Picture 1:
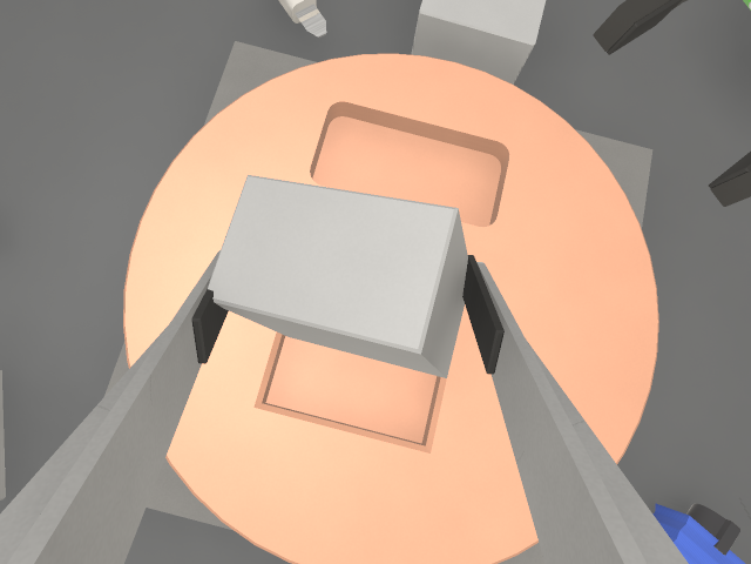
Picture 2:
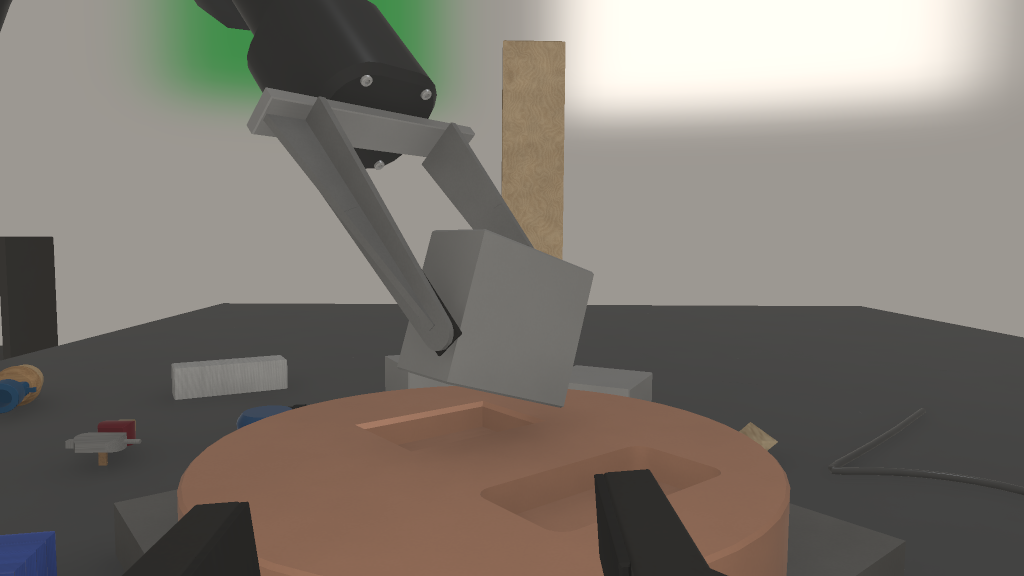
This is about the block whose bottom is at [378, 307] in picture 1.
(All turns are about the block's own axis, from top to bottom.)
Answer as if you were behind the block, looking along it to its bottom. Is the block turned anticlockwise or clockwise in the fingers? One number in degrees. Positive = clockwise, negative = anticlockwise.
14.2
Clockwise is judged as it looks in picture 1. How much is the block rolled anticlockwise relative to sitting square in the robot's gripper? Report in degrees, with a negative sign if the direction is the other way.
-14.2
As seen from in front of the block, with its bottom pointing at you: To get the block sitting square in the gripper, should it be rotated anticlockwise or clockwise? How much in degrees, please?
Clockwise, 14.2 degrees
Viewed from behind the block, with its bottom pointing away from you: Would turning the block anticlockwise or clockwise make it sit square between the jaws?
Anticlockwise
